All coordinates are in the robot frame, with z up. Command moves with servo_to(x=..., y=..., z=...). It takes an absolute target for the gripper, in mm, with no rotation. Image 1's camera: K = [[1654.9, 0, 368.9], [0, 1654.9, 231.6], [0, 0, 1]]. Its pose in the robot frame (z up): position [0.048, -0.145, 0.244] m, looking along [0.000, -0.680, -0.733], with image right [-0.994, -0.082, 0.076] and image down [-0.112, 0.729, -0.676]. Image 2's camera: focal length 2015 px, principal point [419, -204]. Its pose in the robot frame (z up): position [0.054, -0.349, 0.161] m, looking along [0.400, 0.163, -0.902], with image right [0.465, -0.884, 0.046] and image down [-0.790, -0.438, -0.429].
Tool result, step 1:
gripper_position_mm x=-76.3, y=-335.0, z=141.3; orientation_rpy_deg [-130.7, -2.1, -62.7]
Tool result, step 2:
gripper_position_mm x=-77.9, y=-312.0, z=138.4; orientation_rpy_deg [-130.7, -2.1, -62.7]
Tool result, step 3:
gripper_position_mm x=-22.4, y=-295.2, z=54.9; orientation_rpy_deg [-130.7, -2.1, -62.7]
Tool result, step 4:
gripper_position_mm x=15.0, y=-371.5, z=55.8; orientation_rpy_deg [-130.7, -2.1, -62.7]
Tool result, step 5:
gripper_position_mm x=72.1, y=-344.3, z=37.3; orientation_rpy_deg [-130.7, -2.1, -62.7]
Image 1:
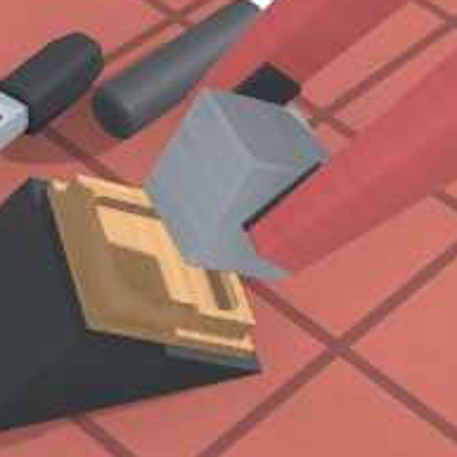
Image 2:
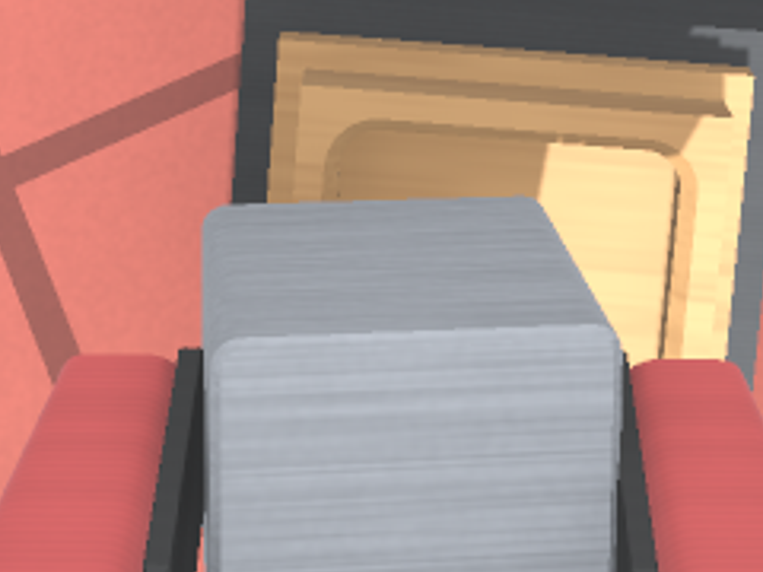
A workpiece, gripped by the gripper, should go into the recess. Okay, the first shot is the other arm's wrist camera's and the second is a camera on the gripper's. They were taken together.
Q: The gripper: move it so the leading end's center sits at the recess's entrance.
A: servo_to(x=81.4, y=-349.8, z=26.1)
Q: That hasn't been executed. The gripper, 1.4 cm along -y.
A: servo_to(x=72.1, y=-358.3, z=37.3)
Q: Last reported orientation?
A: [-130.7, -2.1, -62.7]
